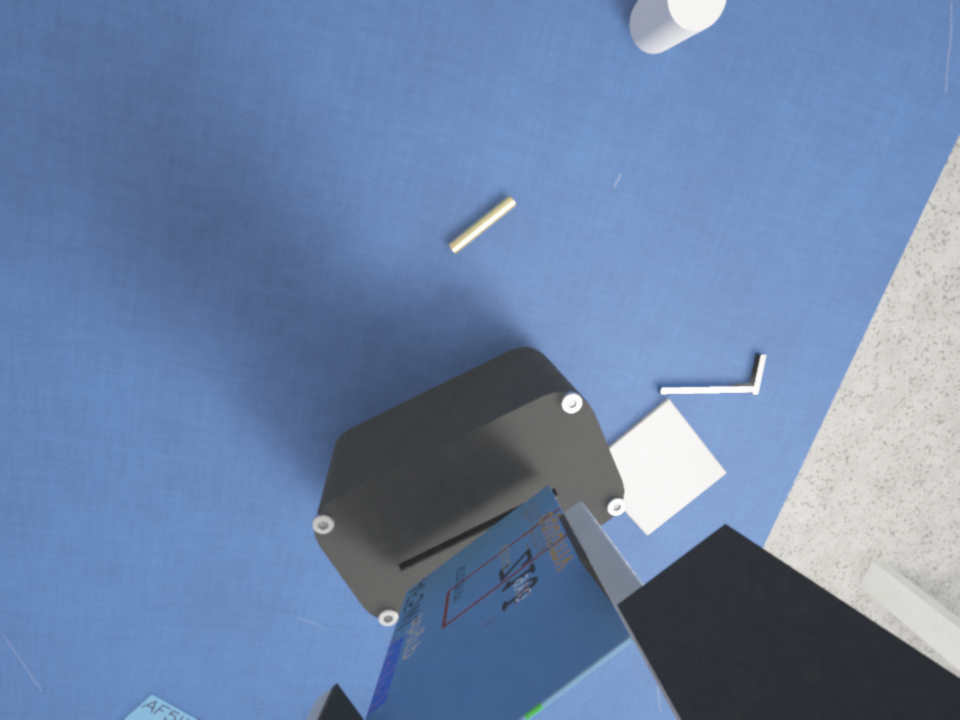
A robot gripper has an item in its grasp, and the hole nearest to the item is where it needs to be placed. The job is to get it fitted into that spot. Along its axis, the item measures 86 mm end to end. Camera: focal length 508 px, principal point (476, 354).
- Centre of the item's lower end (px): (478, 538)
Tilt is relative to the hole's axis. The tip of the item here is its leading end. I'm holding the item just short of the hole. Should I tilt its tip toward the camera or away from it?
Toward the camera.
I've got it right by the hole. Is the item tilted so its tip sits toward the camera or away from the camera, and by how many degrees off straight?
Tip away from the camera, 20°
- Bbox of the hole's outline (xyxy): [397, 488, 557, 571]
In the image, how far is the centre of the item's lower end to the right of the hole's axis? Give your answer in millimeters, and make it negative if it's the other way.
0
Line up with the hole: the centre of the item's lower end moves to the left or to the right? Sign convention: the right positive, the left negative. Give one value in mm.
0
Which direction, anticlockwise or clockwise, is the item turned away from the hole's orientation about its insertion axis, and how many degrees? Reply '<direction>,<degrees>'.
anticlockwise,11
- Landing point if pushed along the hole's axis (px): (475, 527)
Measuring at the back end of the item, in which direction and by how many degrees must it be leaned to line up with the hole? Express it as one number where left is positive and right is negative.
-5°
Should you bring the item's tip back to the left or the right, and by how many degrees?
The left, 5°
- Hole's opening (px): (477, 529)
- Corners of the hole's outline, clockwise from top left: (397, 565), (554, 488), (557, 494), (400, 571)
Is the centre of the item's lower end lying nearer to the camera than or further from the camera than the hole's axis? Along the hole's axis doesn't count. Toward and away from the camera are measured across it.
Nearer
